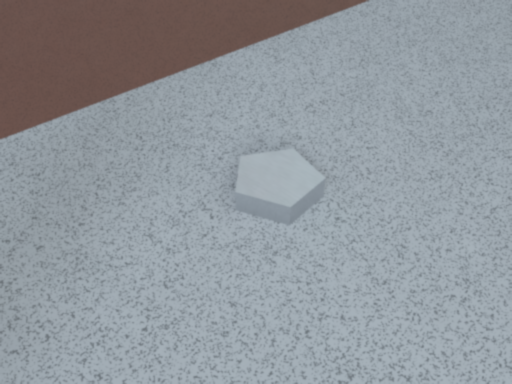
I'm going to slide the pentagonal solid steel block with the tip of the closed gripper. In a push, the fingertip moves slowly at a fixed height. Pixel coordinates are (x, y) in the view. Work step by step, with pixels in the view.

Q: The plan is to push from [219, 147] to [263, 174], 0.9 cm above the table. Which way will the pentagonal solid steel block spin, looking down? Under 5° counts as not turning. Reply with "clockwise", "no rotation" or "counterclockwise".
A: Center of mass: [276, 184]
Looking along the push, its line passes 0.2 cm left of the center of mass.
That leaves almost no lever to turn it.
Answer: no rotation
